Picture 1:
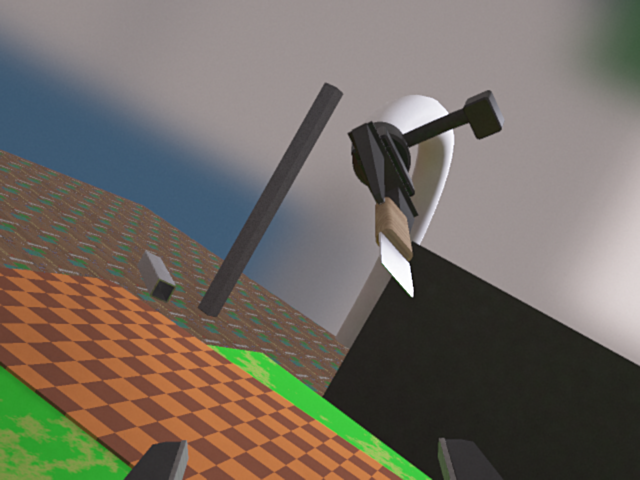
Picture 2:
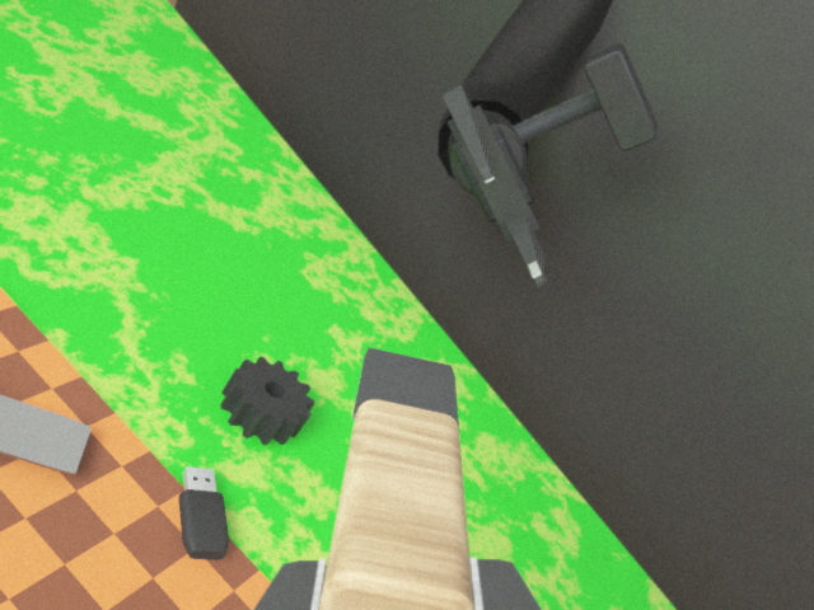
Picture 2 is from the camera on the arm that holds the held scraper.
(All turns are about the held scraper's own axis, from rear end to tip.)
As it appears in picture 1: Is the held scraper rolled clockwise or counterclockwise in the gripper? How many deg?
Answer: counterclockwise, 13°
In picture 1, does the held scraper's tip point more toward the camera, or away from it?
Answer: toward
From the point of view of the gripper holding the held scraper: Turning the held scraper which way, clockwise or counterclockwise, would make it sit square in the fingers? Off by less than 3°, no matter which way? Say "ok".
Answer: counterclockwise
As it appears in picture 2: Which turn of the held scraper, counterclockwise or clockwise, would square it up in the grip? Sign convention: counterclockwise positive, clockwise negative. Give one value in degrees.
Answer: 13
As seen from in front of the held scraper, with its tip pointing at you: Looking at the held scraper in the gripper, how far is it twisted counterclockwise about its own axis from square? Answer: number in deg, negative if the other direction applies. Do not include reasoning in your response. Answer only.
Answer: 13
